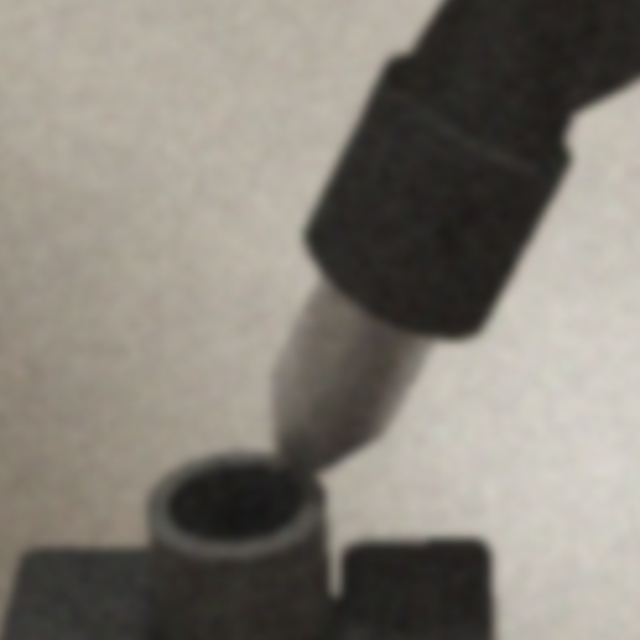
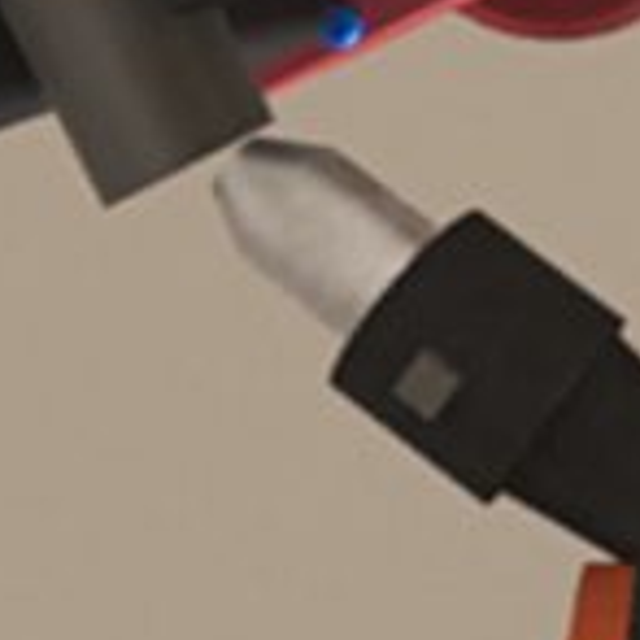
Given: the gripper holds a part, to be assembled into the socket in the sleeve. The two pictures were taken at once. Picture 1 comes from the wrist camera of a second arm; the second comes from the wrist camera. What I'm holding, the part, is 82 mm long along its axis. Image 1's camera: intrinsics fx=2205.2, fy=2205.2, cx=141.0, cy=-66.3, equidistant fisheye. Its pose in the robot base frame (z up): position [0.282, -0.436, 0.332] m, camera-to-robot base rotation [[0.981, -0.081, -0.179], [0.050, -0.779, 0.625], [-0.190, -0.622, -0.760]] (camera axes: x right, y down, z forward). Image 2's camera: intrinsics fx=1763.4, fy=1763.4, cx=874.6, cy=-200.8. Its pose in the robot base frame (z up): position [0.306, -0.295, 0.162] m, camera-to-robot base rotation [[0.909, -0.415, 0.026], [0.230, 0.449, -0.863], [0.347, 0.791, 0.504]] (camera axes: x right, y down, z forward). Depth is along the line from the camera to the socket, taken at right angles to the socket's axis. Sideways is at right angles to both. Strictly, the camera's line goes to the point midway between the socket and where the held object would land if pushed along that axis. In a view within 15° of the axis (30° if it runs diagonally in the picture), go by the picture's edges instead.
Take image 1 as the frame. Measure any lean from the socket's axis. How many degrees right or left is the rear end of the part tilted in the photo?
29° right.

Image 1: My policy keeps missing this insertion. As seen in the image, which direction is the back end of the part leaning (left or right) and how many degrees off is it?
Right, 29 degrees

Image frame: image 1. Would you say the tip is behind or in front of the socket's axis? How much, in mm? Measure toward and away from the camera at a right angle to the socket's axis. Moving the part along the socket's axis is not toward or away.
Behind, 3 mm

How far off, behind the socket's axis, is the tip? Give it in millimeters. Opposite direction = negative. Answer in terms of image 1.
+3

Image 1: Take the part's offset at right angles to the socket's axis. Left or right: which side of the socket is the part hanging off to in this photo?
right

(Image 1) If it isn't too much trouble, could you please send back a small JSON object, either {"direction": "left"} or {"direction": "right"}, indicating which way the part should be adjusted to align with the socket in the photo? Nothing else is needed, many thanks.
{"direction": "left"}

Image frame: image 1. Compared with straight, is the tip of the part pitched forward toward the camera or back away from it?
The tip is pitched forward toward the camera.

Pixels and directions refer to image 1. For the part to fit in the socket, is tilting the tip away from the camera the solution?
Yes
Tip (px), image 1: [302, 453]
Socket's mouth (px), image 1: [236, 502]
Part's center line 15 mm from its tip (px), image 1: [414, 238]
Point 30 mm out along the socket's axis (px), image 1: [189, 25]
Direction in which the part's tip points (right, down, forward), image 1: [-0.39, 0.88, 0.26]
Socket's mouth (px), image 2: [191, 164]
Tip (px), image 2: [236, 163]
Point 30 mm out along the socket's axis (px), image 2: [423, 615]
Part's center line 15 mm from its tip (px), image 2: [442, 321]
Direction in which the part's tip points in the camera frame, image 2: [-0.82, -0.57, 0.12]
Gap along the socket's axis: 1 mm
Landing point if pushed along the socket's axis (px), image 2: [228, 146]
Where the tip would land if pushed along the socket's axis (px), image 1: [303, 468]
